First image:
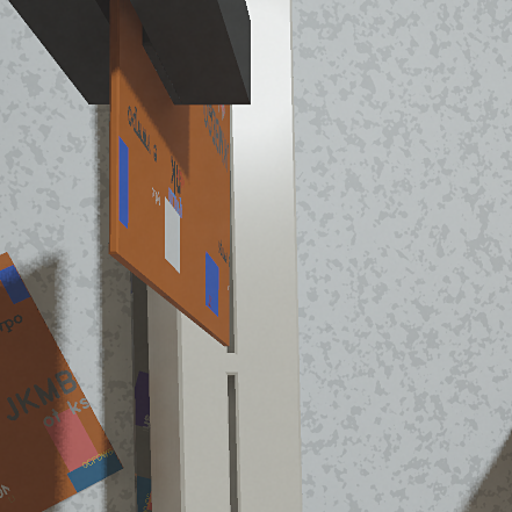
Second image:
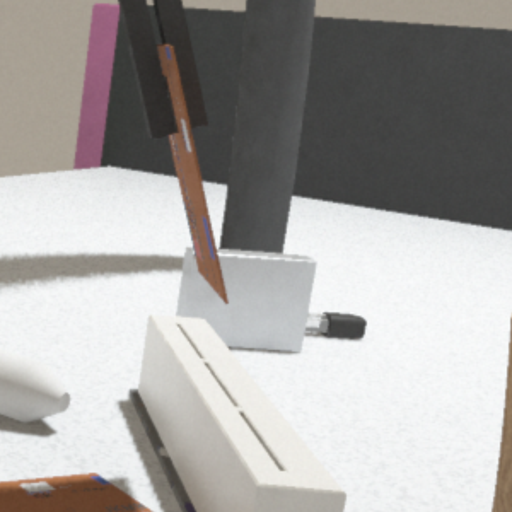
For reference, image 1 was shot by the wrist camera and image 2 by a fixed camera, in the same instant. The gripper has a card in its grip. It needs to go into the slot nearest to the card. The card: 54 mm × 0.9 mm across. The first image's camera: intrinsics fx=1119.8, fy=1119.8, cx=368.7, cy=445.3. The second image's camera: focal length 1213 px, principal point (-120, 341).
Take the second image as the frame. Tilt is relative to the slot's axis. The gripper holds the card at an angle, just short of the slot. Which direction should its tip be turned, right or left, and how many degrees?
Left, 20 degrees
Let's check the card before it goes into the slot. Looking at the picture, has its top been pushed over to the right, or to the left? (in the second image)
Left
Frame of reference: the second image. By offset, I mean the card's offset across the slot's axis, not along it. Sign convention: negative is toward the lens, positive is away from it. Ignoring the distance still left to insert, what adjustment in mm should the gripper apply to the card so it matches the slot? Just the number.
4
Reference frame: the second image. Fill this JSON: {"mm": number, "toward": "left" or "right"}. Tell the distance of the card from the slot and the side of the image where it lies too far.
{"mm": 8, "toward": "left"}
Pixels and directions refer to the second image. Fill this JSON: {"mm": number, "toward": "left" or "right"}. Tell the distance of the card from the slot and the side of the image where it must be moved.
{"mm": 8, "toward": "right"}
